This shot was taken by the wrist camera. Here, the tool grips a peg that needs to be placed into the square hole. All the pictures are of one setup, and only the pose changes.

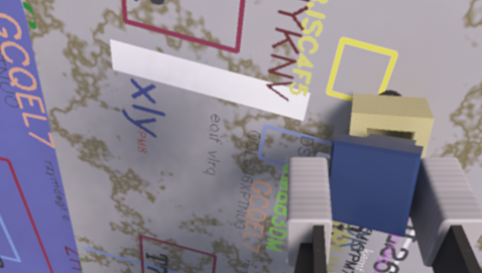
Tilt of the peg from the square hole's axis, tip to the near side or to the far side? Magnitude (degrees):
19° to the far side

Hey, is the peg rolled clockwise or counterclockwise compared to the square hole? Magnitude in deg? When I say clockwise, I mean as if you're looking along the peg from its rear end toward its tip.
0°

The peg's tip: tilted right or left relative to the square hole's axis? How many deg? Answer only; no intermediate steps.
9° right

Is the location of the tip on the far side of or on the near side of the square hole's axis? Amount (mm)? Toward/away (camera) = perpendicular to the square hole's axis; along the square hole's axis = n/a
1 mm to the near side
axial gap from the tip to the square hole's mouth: 8 mm

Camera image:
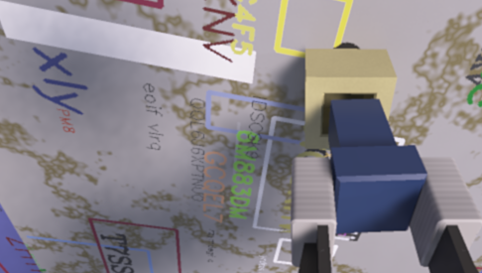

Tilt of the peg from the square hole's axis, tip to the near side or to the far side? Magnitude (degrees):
1° to the near side

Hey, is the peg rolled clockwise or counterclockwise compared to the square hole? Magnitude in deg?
0°

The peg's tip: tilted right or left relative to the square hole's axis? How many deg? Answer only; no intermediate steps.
3° left
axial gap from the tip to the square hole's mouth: 2 mm

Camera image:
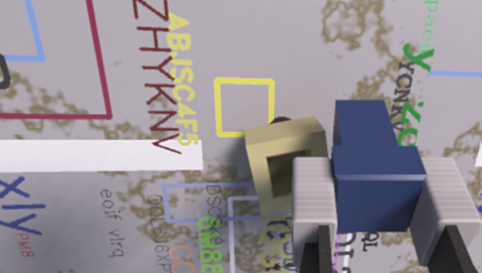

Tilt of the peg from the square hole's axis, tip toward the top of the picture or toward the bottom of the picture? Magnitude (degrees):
19° up

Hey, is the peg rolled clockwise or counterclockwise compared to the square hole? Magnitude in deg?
7° clockwise

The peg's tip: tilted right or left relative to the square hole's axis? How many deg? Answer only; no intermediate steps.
9° right

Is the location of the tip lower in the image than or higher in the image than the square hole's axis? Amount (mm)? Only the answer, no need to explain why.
23 mm higher
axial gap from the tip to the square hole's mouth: 6 mm

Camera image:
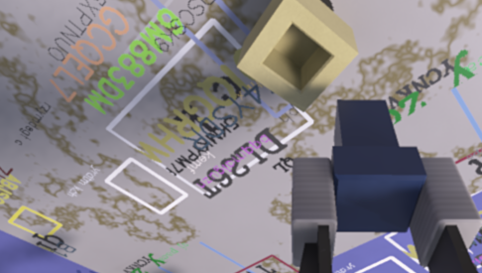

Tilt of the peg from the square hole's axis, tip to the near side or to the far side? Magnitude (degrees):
0°

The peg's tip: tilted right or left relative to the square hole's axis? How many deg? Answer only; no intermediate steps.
0°

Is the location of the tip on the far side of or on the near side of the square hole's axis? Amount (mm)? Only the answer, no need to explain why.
19 mm to the far side
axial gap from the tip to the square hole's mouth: 11 mm

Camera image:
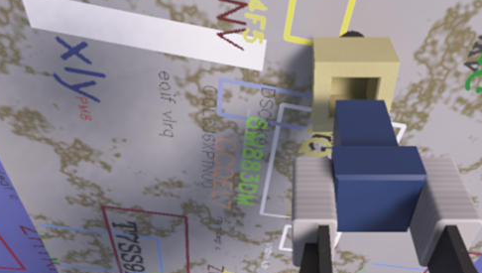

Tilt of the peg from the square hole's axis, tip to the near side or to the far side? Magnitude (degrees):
0°

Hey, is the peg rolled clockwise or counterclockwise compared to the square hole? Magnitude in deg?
0°

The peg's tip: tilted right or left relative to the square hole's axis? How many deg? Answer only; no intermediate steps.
0°

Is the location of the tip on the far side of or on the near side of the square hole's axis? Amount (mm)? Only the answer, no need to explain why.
0 mm
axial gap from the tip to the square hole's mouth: 13 mm

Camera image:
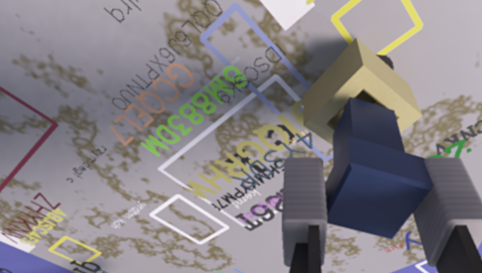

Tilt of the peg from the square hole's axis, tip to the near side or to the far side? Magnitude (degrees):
3° to the far side

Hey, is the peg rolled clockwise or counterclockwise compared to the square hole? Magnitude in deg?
22° counterclockwise

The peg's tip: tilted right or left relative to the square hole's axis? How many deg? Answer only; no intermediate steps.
2° right

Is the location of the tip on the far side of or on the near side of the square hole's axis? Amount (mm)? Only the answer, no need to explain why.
0 mm
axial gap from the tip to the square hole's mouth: 1 mm

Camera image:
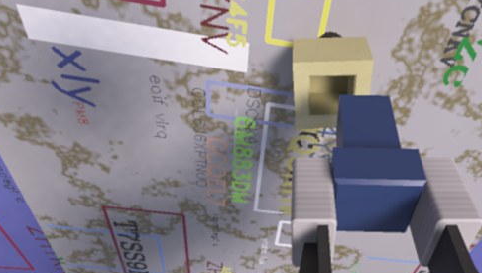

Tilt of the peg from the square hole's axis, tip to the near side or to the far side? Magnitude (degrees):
4° to the near side

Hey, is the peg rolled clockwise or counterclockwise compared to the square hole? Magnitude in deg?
2° clockwise

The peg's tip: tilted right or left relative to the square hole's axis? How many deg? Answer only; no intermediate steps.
3° right

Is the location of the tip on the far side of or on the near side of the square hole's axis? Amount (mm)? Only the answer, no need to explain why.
3 mm to the near side
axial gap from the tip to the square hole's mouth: 20 mm
